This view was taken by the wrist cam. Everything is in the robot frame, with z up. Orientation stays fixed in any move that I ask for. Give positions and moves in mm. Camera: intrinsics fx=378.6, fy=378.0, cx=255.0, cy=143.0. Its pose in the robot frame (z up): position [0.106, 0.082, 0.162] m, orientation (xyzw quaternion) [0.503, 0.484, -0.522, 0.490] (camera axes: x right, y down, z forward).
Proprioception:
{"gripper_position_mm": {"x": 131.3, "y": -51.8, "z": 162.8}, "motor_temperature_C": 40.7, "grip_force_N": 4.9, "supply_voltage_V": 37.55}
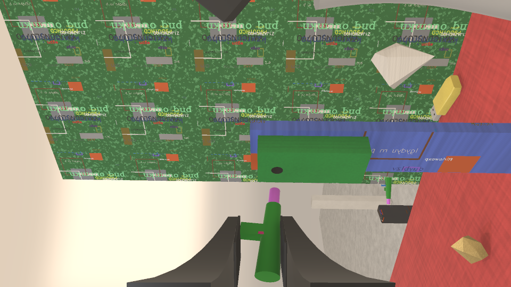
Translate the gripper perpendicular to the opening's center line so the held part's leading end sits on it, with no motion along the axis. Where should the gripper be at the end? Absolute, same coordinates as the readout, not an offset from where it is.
{"x": 129.8, "y": -49.7, "z": 161.9}
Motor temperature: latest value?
40.7 C
